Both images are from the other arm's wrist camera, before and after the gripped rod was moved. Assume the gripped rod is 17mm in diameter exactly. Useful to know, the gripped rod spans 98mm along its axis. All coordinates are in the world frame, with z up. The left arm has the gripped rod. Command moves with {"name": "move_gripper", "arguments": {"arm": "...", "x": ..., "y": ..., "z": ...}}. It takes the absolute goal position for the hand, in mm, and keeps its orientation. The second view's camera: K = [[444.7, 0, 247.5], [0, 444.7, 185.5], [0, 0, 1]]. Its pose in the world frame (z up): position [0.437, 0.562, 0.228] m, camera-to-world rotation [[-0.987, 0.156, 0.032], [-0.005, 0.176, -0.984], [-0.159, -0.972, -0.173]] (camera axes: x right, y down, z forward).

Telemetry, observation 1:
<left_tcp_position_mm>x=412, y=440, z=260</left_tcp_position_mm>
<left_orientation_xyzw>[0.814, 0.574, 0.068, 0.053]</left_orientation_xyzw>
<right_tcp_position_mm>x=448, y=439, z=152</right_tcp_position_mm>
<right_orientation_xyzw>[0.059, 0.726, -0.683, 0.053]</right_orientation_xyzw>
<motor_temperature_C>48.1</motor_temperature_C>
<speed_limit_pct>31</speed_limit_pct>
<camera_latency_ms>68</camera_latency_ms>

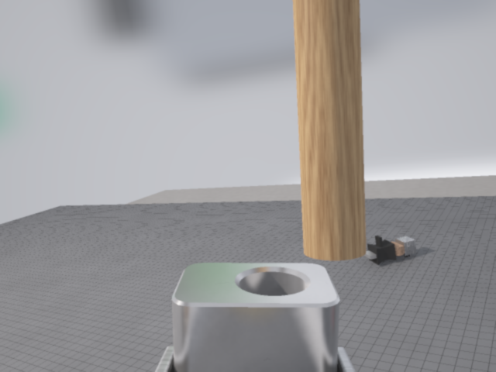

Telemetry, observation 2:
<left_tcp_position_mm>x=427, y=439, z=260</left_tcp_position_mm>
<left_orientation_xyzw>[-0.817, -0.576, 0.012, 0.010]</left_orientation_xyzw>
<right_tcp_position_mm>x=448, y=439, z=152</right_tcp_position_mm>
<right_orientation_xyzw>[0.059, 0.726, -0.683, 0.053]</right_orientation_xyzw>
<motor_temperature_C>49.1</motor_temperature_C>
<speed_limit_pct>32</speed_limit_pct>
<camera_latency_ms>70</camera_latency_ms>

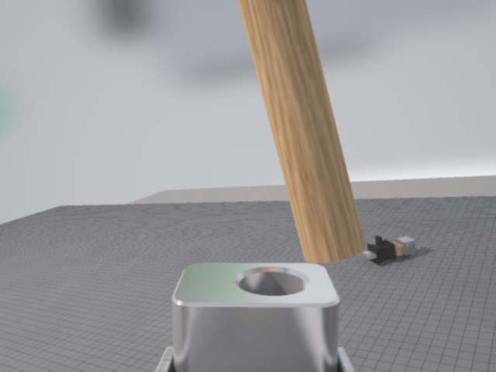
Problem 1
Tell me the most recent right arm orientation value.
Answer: [0.059, 0.726, -0.683, 0.053]
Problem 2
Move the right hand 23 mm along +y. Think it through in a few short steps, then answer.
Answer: Now at x=448, y=439, z=152
Move by x=0, y=23, z=0
x: 448 + 0 = 448
y: 439 + 23 = 462
z: 152 + 0 = 152
So: {"name": "move_gripper", "arguments": {"arm": "right", "x": 448, "y": 462, "z": 152}}
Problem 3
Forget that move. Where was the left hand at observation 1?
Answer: x=412, y=440, z=260
